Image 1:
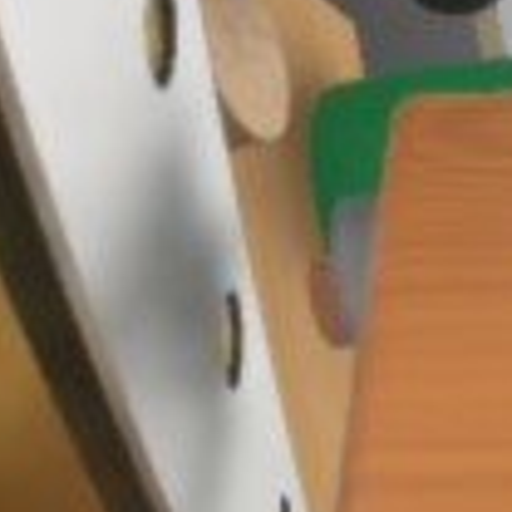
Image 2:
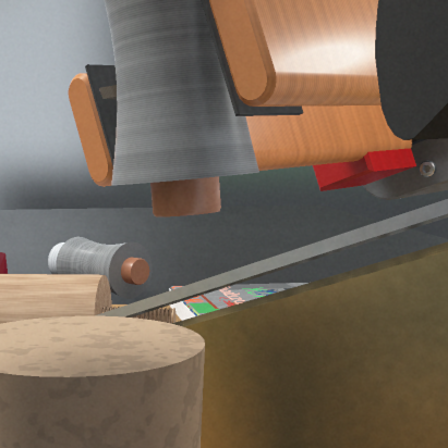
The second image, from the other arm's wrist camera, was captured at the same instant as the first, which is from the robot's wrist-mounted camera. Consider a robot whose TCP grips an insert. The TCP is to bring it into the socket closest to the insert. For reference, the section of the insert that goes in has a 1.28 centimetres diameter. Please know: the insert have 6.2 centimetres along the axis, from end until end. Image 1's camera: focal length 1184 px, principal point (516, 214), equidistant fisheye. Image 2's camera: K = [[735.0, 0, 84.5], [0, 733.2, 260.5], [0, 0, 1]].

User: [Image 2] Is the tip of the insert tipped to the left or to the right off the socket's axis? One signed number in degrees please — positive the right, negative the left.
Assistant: -14
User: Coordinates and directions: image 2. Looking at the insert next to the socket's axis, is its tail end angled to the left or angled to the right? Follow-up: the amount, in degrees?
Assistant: Right, 14 deg
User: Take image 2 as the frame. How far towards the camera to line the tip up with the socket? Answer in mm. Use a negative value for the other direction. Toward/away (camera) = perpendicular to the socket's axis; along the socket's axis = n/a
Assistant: -4.4
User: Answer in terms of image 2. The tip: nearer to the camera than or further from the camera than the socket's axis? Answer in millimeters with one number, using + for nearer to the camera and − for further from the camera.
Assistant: +4.4
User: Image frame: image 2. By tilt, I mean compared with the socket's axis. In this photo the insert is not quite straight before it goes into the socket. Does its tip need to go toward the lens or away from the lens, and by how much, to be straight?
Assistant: Toward the lens, 10°
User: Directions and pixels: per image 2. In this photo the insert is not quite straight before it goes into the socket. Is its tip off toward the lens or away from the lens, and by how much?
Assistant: Away from the lens, 10°
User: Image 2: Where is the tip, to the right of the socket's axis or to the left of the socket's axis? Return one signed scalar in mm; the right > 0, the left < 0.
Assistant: +2.3
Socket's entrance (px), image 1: (233, 340)
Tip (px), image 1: (325, 305)
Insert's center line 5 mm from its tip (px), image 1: (358, 297)
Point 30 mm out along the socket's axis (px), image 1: (447, 338)
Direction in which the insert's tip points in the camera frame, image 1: [-0.96, 0.24, 0.15]
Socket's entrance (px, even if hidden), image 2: (197, 284)
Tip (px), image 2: (187, 213)
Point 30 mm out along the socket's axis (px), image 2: (150, 139)
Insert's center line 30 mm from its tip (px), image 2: (174, 51)
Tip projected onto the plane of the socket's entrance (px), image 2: (208, 280)
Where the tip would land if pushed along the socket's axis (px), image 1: (231, 306)
